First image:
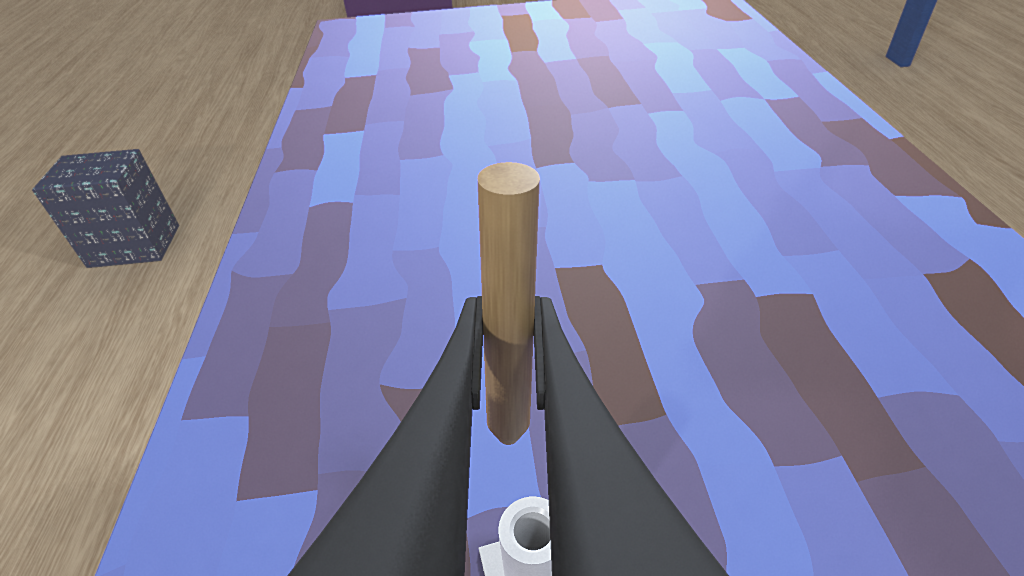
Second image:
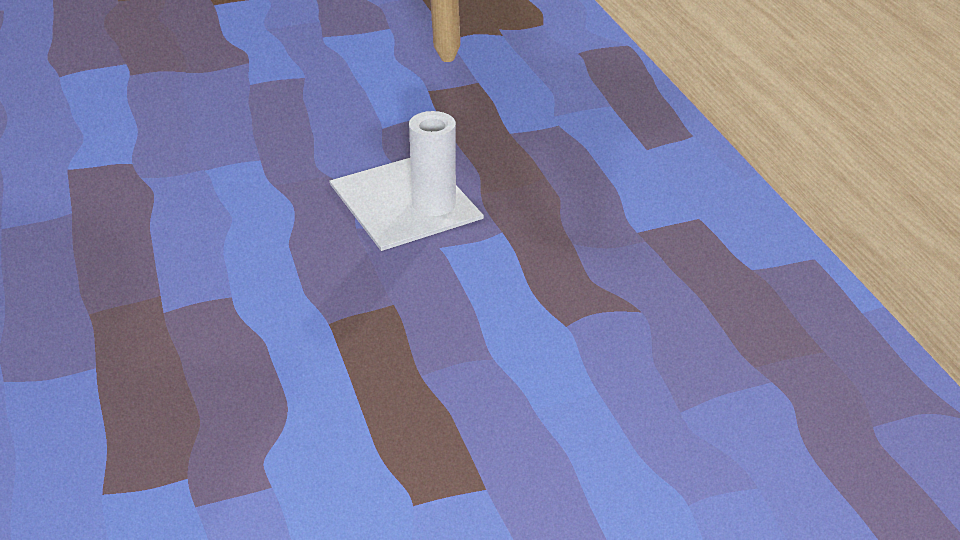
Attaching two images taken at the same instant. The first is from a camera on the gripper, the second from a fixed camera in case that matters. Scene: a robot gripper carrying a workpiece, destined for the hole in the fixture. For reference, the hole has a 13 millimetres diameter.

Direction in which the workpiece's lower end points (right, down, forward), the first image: [0.00, 0.75, 0.66]
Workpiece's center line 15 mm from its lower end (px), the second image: [446, 29]
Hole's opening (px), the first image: [533, 528]
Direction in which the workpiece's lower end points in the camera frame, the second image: [0.03, 0.75, 0.67]
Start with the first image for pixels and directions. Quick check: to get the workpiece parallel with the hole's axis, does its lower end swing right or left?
Right
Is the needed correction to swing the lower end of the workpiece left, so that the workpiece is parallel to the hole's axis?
No
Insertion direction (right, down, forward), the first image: [0.05, 0.73, 0.68]
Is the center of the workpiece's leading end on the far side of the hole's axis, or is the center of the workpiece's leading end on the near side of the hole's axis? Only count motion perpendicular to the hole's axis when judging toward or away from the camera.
Far side
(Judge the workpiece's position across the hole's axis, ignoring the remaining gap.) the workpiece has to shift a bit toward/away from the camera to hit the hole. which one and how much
toward, 10.0 mm
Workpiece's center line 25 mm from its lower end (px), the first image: [508, 381]
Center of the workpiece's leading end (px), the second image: [447, 58]
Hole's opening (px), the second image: [432, 123]
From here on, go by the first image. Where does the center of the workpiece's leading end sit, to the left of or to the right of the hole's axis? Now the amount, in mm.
5.6 mm left
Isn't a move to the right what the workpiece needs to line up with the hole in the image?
Yes
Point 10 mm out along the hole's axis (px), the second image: [431, 105]
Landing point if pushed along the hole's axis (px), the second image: [448, 132]
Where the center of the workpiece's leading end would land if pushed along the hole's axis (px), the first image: [514, 501]
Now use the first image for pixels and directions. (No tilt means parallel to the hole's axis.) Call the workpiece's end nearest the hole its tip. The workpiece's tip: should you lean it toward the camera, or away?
away
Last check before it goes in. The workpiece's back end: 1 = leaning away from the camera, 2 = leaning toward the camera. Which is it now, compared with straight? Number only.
1
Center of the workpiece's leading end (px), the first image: [508, 436]
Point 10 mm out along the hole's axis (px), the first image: [532, 514]
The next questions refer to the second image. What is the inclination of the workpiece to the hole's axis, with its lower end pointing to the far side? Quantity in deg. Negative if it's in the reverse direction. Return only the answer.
2
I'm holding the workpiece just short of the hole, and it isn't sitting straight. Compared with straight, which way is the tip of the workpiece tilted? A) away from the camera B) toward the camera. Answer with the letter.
A
